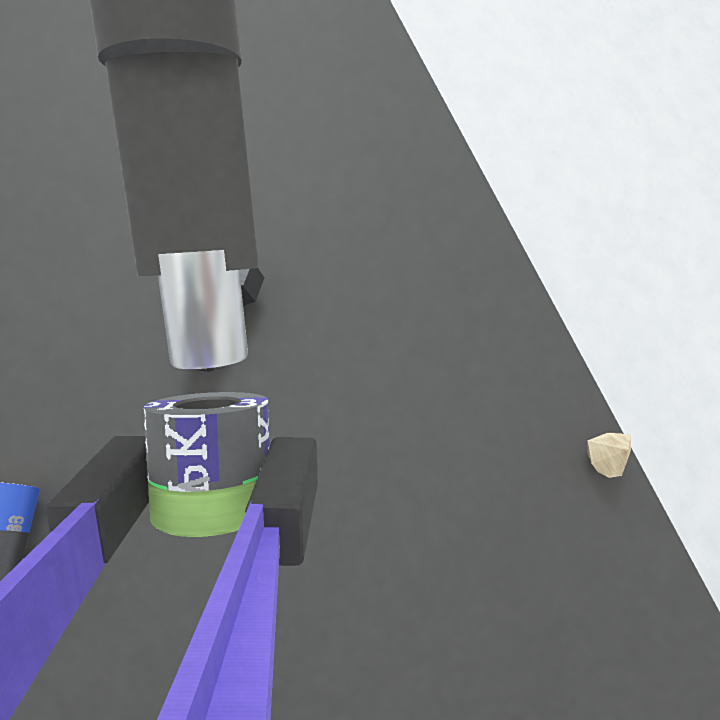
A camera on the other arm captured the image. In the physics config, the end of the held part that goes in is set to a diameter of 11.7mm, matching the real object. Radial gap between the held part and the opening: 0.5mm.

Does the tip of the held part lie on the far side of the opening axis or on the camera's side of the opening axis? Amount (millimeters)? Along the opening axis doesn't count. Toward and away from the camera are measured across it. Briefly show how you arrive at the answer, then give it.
Leading end at (210, 360), opening at (207, 402)
Gap along the axis ≈ 12.1 mm
Pushed straight in, it lands at (213, 436)
Its miss has a component of 33.7 px towards the camera
Scale that way ≈ 1.12 px/mm
Offset = 33.7 / 1.12 = 30.1 mm
So: Camera's side, 30.1 mm
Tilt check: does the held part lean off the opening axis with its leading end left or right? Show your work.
Leading end at (210, 360)
50 mm back along its center line: (165, 4)
If it were straight, that would be at (194, 19)
The difference has a component of 28.8 px left
At about 7.53 px/mm, that's 28.8 / 7.53 = 3.8 mm
Its back end leans asin(3.8 / 50) = 4° that way, so its leading end points right
So: Right
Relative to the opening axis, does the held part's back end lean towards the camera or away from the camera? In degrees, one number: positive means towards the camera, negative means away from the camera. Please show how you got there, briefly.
If it were straight, the held part would be seen about 84° from end-on
It's seen about 79° from end-on
Its back end leans 84 - 79 = 5° towards the camera, so its leading end points away from the camera
So: 5
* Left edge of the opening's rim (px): (175, 404)
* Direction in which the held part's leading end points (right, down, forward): [0.06, 0.98, 0.21]
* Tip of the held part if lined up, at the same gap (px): (205, 344)
